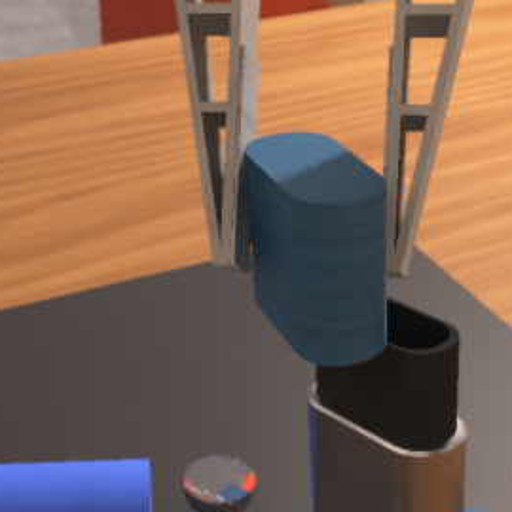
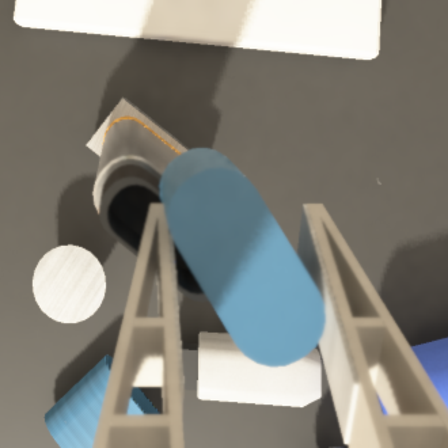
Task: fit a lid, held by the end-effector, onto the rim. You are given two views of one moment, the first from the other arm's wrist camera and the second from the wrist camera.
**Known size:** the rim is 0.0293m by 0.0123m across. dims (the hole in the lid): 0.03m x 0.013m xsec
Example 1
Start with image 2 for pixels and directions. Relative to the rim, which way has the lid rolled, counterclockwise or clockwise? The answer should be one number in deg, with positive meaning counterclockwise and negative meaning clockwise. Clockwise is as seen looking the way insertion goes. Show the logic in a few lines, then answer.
Across its leading end, its midline runs from [190, 250] to [258, 206]
Matched to the rim, that would run from [199, 261] to [248, 195]
So it's rolled about 21° clockwise
Answer: -21

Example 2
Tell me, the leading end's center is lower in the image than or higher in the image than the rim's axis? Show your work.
Leading end at [224, 228], rim at [166, 238]
Gap along the axis ≈ 0.1 mm
Pushed straight on, it lands at [224, 228]
Its miss has a component of 10.6 px up in the image
Scale that way ≈ 5.37 px/mm
Offset = 10.6 / 5.37 = 2.0 mm
Answer: Higher

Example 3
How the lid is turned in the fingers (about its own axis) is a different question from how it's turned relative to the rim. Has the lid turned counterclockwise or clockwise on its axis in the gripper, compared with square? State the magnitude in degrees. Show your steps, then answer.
Across its leading end, its midline runs from [190, 250] to [258, 206]
Square in the fingers, that would run from [184, 228] to [264, 228]
So it's rolled about 31° counterclockwise
Answer: 31° counterclockwise

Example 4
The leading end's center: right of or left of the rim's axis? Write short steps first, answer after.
Leading end at [224, 228], rim at [166, 238]
Gap along the axis ≈ 0.1 mm
Pushed straight on, it lands at [224, 228]
Its miss has a component of 57.7 px right
Scale that way ≈ 5.21 px/mm
Offset = 57.7 / 5.21 = 11.1 mm
Answer: Right

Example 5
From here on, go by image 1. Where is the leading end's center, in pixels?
[318, 320]

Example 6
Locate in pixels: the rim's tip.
[384, 318]

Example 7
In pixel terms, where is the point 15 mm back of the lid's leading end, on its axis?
[315, 240]

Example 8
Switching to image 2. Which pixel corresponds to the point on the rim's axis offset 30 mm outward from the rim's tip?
[177, 282]

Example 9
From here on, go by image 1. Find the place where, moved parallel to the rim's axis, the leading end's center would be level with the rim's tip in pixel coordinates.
[318, 321]
